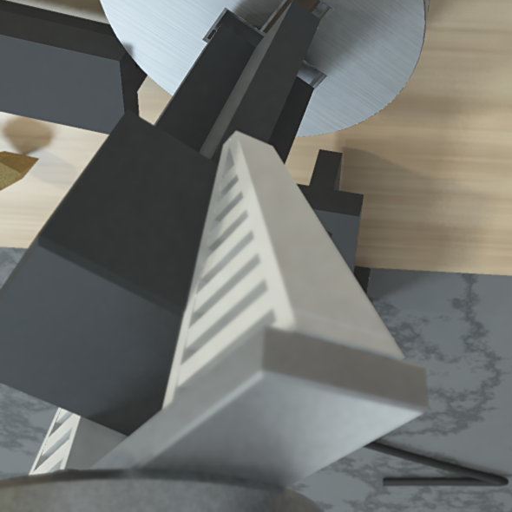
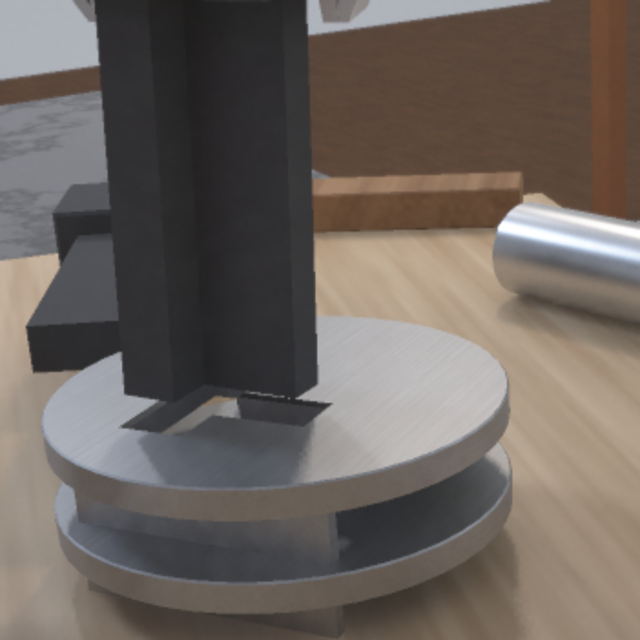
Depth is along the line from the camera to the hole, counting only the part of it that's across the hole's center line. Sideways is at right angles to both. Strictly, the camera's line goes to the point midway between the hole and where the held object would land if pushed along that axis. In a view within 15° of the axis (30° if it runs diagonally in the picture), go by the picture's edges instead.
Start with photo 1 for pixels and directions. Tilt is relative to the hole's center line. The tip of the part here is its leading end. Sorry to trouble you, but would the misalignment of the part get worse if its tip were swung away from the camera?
Yes
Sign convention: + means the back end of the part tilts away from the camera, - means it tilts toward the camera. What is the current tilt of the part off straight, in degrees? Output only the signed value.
-2
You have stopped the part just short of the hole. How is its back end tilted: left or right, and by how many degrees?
Left, 2°
